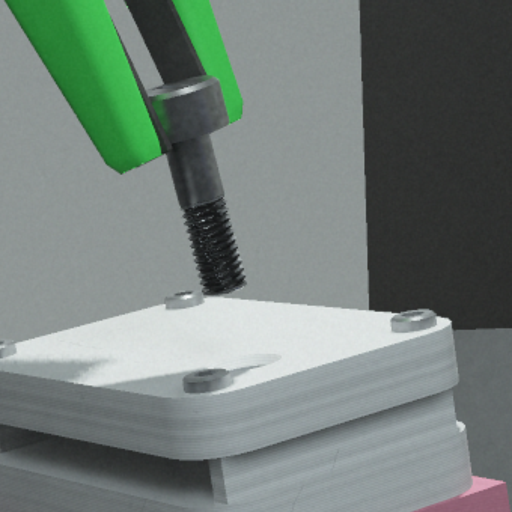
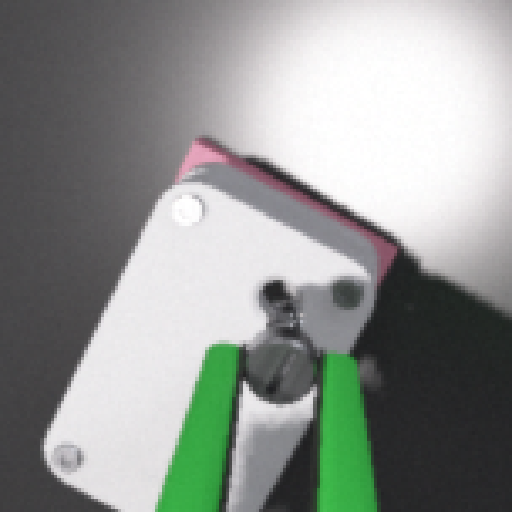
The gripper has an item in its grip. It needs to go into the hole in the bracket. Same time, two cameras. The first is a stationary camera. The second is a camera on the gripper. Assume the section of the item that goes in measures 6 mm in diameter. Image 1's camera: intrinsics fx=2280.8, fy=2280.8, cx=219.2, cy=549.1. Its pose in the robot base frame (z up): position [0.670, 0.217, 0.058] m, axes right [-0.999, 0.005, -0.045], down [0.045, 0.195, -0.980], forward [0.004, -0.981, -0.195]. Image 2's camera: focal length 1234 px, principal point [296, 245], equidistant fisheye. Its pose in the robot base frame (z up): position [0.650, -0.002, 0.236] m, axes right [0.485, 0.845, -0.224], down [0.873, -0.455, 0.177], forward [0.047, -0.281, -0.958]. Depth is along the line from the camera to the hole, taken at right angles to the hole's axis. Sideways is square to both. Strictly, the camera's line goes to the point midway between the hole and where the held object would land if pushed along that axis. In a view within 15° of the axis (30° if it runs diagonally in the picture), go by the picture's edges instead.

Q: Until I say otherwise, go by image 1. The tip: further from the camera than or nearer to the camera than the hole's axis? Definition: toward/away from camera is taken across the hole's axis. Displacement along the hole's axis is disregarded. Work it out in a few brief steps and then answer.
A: Image 1: tip at [225, 289], hole at [243, 362]
Image 2: tip at [285, 314], hole at [277, 300]
Let g be the gap along the axis, d the offset away from image 1's camera, and s the offset to the right in image 1
s ≈ -0.8 mm
In image 1 it looks 9.4 mm out along the axis: 0.98 g + 0.19 d = 9.4
In image 2 it looks 1.6 mm out along the axis: 0.31 g + 0.76 d - 0.58 s = 1.6
Solving: g = 10.1 mm, d = -2.6 mm
Final answer: Nearer
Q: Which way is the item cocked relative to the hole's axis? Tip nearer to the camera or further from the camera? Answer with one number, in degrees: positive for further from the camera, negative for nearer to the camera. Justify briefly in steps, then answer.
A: If it were straight, the item would be seen about 81° from end-on
It's seen about 79° from end-on
Its back end leans 81 - 79 = 2° nearer to the camera, so its tip points further from the camera
Final answer: +2
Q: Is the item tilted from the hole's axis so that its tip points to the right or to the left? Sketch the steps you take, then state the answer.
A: Tip at [225, 289]
20 mm back along its center line: [185, 134]
If it were straight, that would be at [199, 130]
The difference has a component of 14.9 px to the left
At about 8.15 px/mm, that's 14.9 / 8.15 = 1.8 mm
Its back end leans asin(1.8 / 20) = 5° that way, so its tip points to the right
Final answer: Right
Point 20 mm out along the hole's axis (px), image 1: [218, 207]
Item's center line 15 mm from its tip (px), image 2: [282, 346]
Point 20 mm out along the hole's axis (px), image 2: [263, 335]
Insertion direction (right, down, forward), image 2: [0.10, -0.24, 0.96]
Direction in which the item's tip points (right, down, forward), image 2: [0.02, -0.30, 0.95]
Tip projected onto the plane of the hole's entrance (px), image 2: [291, 297]
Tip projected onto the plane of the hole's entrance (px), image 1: [237, 367]
